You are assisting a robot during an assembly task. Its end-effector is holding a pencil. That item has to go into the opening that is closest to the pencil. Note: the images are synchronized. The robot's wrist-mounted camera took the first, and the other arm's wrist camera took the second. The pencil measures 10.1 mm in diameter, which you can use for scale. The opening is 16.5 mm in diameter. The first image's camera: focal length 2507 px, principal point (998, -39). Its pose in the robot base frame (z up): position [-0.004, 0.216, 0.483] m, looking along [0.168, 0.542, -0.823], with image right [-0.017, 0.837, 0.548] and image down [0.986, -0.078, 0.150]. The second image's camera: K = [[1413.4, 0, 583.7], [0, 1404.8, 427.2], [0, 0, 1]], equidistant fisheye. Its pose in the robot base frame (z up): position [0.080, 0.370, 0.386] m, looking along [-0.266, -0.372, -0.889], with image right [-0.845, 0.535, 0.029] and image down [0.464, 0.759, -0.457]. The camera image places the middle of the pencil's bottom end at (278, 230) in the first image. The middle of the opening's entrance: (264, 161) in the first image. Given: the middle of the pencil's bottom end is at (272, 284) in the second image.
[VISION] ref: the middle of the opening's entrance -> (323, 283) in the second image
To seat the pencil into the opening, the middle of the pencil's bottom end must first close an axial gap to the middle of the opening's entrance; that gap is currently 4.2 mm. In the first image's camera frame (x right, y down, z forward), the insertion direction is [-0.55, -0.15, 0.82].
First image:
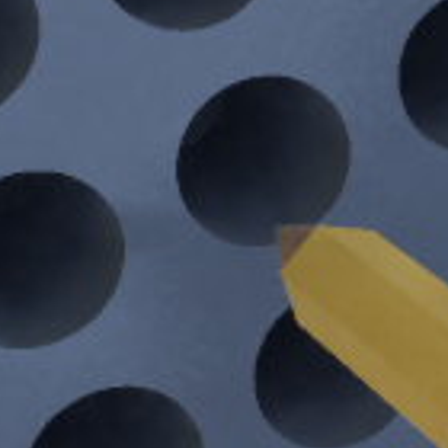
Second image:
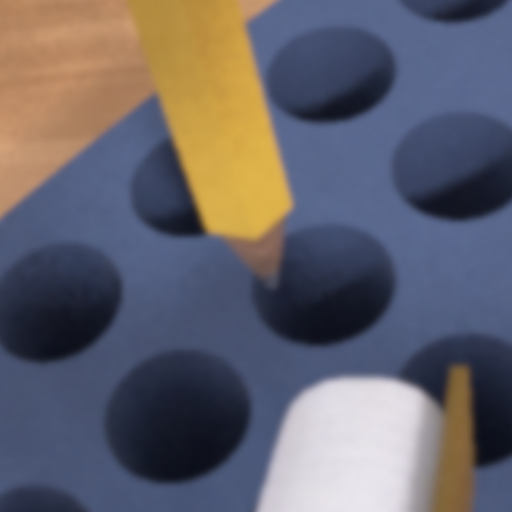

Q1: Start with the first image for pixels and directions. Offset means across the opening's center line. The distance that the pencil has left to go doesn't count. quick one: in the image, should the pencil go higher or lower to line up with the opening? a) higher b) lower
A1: a

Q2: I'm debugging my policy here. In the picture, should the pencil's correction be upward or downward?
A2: Upward

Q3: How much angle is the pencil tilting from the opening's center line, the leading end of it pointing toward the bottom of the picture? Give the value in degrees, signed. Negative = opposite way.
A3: -1

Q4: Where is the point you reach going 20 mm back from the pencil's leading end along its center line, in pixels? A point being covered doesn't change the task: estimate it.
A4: (351, 289)

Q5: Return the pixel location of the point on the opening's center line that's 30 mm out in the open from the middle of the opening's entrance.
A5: (374, 238)

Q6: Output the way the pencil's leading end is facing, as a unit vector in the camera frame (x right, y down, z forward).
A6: [-0.55, -0.17, 0.82]

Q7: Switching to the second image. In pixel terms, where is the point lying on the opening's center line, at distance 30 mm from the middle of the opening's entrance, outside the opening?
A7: (284, 111)

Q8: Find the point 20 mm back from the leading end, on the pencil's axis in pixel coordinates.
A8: (237, 175)

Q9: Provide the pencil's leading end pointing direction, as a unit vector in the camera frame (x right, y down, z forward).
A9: [-0.02, 0.45, 0.89]

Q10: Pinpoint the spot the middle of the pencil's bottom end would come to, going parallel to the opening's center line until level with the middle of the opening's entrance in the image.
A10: (278, 305)

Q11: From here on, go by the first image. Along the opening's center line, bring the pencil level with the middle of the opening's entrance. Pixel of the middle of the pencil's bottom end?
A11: (265, 219)
